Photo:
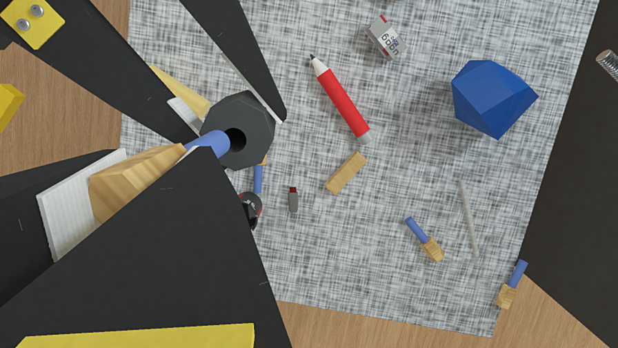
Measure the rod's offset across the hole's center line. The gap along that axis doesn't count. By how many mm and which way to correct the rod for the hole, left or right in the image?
5.7 mm right
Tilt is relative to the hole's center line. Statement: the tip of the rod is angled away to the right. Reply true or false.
true
